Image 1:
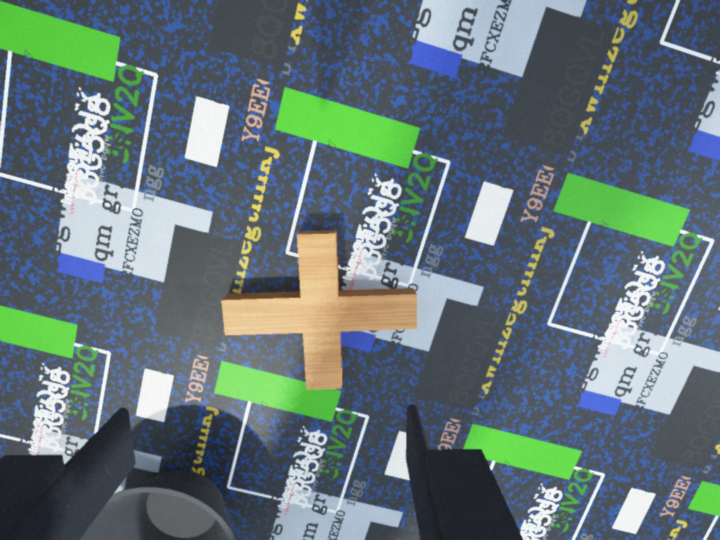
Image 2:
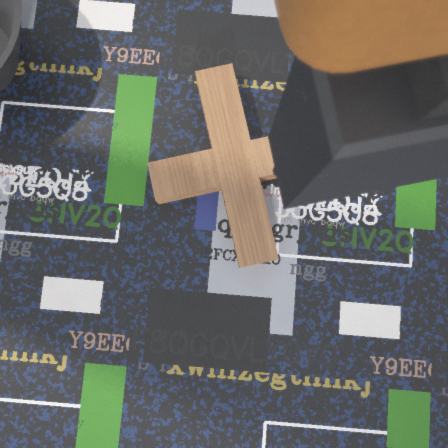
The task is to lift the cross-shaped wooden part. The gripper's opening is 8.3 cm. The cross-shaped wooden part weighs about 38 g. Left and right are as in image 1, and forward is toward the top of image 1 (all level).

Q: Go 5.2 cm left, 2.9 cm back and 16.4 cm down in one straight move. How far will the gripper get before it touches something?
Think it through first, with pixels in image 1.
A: Path of the gripper's tip: (269, 435) to (240, 331)
Height above the table: 15.0 cm to -1.5 cm
After 14.5 cm, a finger hits the cross-shaped wooden part at (310, 352).
Answer: About 14.5 cm
